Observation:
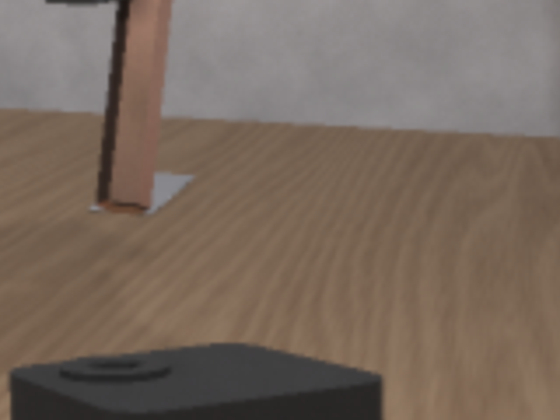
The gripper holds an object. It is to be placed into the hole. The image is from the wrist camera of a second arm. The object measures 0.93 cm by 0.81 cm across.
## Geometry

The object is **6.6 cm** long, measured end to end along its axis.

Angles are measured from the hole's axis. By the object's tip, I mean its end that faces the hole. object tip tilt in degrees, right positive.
-8
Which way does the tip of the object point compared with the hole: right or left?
Left
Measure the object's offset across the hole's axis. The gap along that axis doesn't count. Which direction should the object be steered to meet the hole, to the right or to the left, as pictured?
It should be steered to the left.
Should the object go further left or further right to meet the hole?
left
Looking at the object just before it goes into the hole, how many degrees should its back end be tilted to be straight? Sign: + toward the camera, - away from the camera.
+15°
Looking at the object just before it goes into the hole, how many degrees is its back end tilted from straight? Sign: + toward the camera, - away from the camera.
-15°
